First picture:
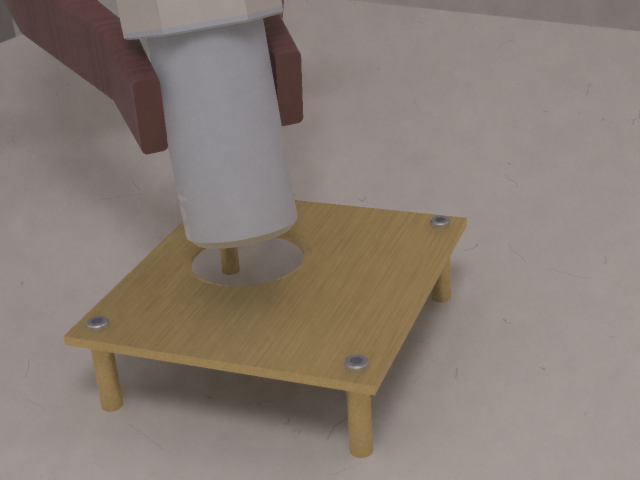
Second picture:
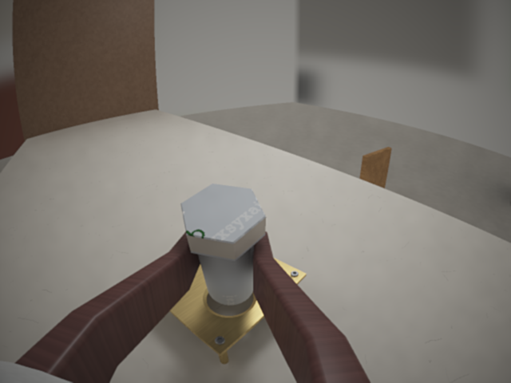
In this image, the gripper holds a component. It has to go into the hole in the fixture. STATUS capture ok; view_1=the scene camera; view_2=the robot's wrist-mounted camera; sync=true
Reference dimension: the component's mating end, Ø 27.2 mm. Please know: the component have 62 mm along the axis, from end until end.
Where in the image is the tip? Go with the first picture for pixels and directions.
(243, 234)

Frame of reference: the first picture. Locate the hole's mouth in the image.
(247, 253)

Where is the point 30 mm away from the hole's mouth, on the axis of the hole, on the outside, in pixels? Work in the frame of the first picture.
(235, 140)

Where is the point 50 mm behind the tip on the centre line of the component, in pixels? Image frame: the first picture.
(204, 26)

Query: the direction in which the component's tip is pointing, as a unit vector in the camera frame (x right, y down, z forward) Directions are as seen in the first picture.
[0.16, 0.96, 0.24]

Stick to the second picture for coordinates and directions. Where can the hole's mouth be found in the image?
(229, 296)

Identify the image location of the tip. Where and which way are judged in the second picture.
(230, 285)

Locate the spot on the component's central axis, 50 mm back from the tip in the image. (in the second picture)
(223, 228)

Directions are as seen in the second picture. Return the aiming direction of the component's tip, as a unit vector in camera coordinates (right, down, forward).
[-0.03, 0.78, 0.63]

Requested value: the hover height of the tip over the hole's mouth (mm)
6.7 mm

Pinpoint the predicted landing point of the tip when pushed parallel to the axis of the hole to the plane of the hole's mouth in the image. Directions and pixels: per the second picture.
(231, 293)

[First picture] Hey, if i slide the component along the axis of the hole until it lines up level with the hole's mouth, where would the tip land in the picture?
(246, 258)

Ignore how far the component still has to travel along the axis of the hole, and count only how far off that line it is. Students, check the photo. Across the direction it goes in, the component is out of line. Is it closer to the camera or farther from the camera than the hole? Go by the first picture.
Closer

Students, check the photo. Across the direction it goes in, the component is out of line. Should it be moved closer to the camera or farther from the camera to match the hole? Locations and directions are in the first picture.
Farther

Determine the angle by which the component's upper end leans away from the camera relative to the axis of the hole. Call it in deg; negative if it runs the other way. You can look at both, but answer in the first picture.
13

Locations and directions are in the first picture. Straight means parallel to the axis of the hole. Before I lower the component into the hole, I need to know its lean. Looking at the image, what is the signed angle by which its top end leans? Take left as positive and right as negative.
4°

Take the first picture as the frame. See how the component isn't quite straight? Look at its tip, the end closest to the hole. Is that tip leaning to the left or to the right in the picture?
Right
